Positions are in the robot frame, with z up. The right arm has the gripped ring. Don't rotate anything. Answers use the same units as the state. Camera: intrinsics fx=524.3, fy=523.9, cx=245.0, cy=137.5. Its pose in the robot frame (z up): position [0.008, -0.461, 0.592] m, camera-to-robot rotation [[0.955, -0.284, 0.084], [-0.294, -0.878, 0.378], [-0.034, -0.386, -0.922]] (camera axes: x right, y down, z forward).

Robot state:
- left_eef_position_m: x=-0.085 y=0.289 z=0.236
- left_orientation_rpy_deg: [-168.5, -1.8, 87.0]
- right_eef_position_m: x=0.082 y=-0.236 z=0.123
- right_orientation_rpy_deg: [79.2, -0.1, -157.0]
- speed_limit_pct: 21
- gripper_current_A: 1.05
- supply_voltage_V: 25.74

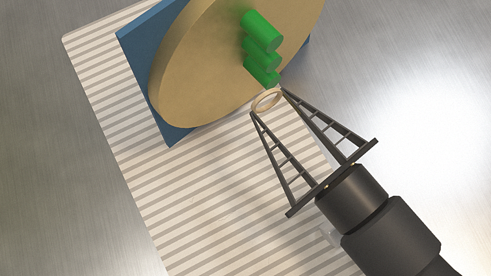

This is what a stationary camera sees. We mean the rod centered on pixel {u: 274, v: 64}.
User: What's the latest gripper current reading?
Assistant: 1.05 A
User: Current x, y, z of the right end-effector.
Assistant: x=0.082 y=-0.236 z=0.123
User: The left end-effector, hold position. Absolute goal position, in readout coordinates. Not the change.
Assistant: x=-0.085 y=0.289 z=0.236
